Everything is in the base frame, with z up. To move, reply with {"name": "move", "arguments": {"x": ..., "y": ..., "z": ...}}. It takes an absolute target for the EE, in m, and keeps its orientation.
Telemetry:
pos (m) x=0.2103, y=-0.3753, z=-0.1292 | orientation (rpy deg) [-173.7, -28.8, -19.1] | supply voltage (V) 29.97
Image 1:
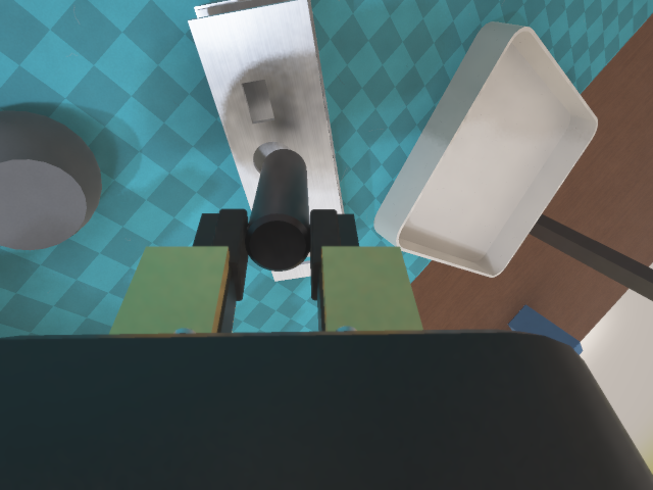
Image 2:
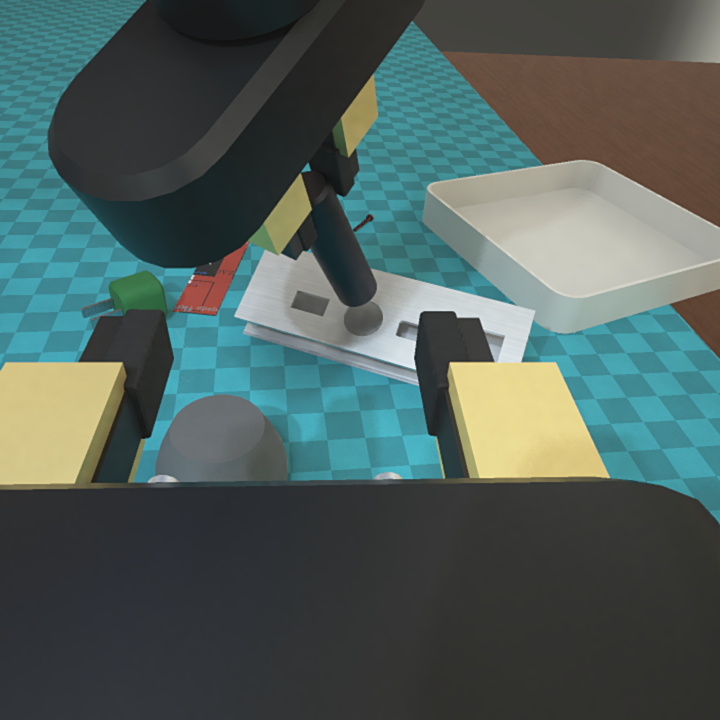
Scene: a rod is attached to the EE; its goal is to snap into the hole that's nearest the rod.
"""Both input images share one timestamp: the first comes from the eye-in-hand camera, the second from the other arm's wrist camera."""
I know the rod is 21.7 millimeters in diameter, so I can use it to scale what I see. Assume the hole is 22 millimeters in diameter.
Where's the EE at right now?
x=0.2103, y=-0.3753, z=-0.1292

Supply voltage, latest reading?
29.97 V
